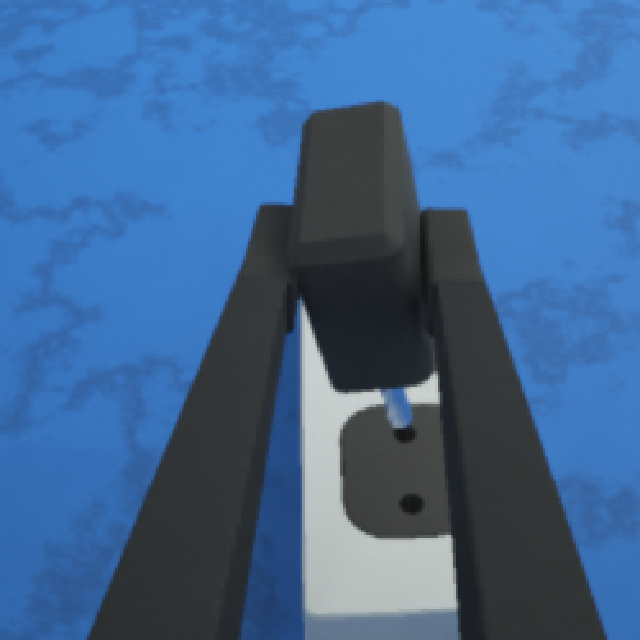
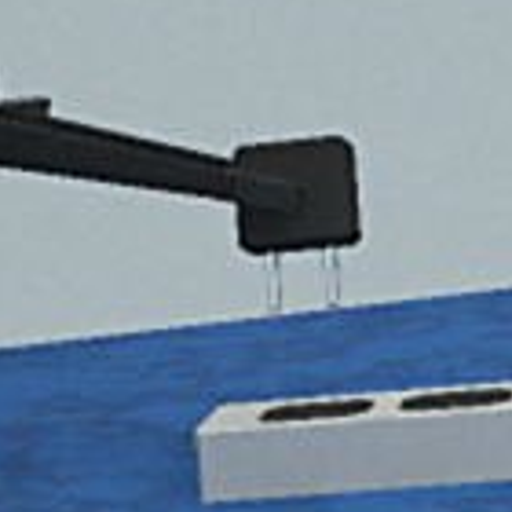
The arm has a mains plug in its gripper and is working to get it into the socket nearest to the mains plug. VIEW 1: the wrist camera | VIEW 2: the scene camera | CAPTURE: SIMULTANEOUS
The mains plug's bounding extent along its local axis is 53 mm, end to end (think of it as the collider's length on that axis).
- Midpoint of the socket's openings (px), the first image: (408, 467)
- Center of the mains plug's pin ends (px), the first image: (400, 380)
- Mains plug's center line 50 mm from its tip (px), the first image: (349, 182)
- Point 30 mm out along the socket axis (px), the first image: (417, 381)
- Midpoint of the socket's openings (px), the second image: (316, 410)
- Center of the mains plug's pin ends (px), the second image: (304, 308)
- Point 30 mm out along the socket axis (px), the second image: (307, 316)
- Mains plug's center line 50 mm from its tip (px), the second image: (294, 152)
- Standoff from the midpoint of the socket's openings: 32.1 mm
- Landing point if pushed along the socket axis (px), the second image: (314, 408)
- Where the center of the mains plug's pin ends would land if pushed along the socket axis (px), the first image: (393, 472)
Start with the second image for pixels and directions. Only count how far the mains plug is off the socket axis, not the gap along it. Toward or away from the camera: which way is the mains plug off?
Away from the camera
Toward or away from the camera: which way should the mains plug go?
Toward the camera
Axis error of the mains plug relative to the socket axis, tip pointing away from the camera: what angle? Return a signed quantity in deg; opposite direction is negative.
-12
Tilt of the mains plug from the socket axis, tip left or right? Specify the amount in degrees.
Left, 2°
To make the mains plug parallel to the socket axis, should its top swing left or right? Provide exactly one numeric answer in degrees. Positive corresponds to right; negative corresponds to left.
-2
